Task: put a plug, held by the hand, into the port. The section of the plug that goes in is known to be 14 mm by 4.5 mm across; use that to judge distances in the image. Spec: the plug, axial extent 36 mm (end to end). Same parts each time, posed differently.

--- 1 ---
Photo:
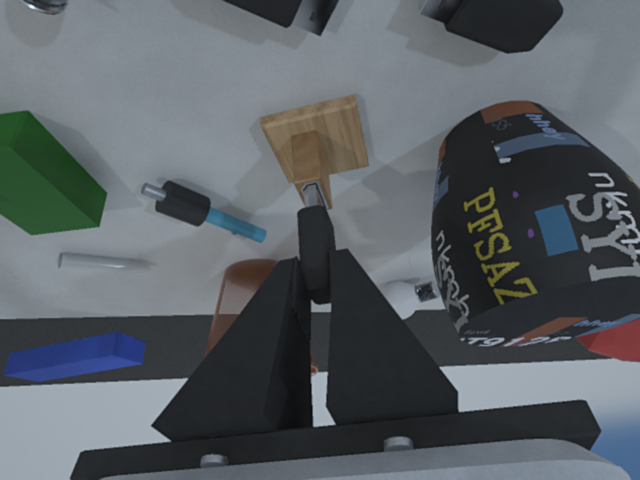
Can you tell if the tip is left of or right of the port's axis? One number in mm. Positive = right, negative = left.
0

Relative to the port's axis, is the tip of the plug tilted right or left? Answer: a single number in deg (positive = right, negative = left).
0

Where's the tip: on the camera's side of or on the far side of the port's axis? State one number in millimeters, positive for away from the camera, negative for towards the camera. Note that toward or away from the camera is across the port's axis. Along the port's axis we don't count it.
0

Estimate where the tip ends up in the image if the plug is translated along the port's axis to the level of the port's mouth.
(314, 197)

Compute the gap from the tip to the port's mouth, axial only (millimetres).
0 mm

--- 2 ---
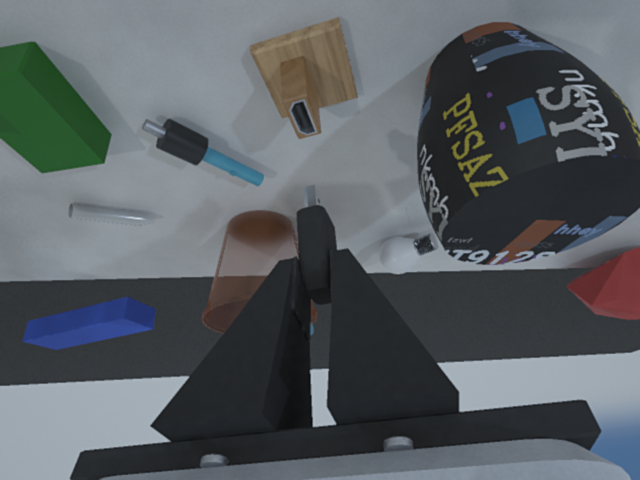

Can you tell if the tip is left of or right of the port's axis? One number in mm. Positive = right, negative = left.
2

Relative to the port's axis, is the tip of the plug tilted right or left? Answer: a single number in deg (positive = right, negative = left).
0

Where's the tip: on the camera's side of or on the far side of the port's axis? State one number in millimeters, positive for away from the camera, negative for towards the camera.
8

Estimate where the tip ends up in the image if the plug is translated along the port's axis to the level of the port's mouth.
(309, 135)

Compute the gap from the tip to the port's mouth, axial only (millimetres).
29 mm

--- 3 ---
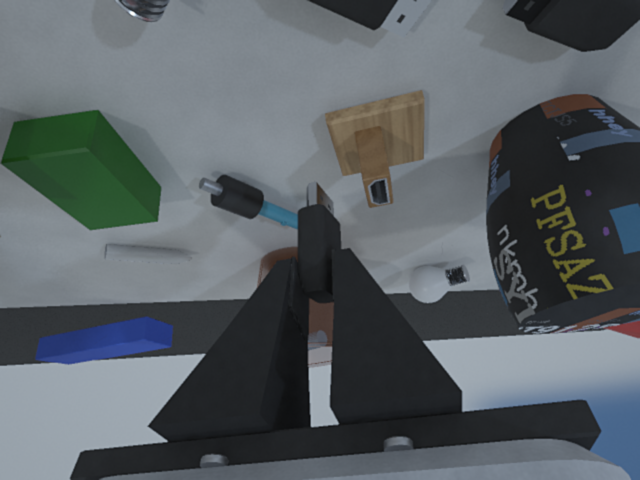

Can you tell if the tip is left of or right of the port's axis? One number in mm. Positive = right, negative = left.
-20

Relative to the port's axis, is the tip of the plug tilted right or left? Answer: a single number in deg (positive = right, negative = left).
4

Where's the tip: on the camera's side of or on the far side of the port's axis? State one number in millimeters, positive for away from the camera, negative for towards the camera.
-7

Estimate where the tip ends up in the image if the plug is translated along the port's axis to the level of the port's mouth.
(318, 190)

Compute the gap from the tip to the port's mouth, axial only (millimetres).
1 mm

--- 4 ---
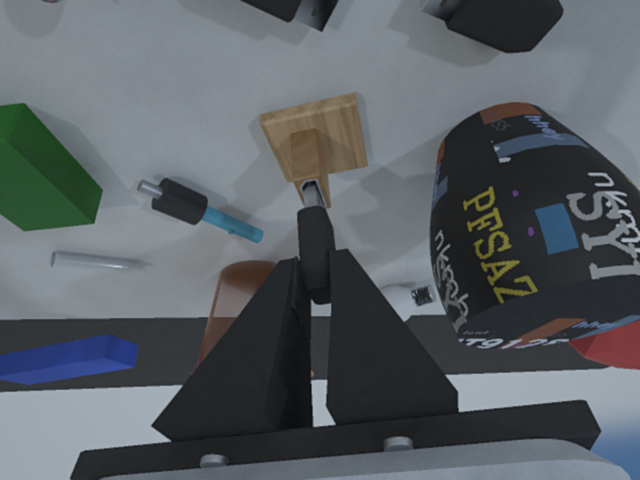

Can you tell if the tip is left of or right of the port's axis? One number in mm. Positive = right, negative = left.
0

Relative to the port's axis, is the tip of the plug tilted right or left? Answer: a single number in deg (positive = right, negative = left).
-1

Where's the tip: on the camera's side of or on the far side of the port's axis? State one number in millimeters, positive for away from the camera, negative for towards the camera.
2

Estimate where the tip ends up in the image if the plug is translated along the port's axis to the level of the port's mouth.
(313, 198)

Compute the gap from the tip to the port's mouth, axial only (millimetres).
0 mm

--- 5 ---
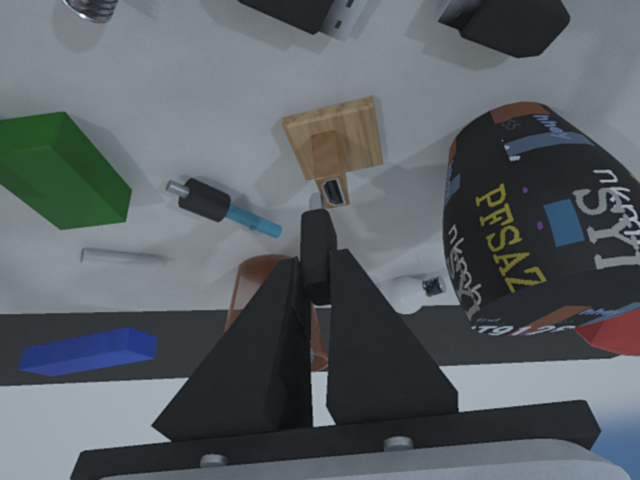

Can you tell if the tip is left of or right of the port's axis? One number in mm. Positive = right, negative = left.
-5

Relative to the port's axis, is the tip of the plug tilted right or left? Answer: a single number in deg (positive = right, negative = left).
3

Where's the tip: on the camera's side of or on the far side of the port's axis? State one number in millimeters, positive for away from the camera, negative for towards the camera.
-1

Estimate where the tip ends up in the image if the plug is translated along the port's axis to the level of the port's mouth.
(317, 193)

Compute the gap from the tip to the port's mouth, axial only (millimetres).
6 mm

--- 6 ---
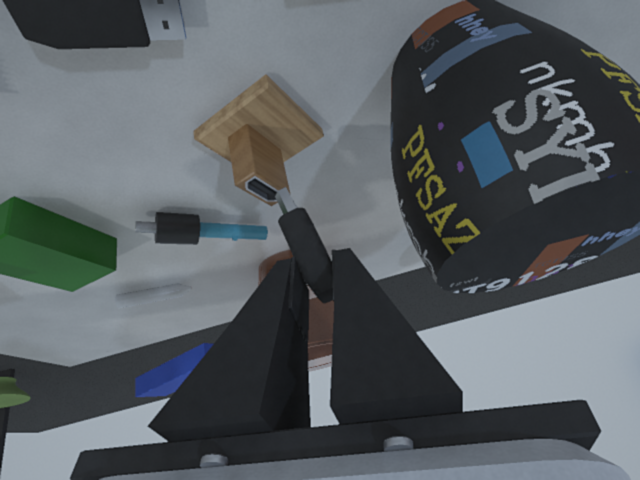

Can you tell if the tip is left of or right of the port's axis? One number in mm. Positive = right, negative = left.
6

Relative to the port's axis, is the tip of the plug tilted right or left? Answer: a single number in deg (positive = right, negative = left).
-12

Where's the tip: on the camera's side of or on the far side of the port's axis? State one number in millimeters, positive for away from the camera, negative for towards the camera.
1

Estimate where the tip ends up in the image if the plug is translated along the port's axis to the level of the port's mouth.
(283, 188)

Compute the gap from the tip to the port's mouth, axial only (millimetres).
4 mm

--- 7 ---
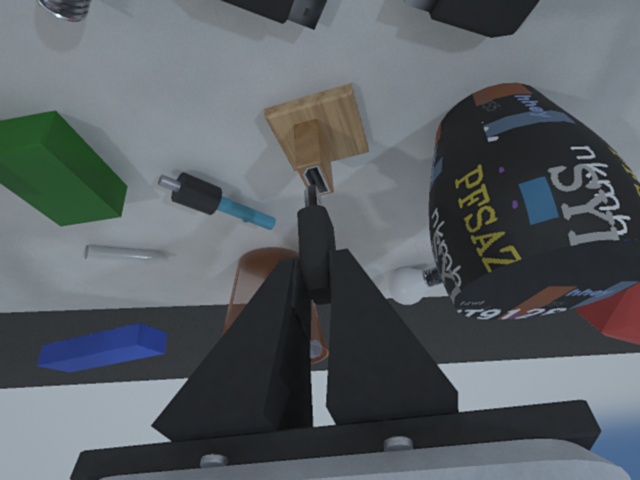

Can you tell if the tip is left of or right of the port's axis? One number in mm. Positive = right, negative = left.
-1

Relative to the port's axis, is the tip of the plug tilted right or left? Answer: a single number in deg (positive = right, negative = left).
0

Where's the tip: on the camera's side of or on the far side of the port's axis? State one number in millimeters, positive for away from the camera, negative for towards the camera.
-5

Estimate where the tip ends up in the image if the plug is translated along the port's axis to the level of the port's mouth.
(312, 172)

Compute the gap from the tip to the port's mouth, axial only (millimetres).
11 mm
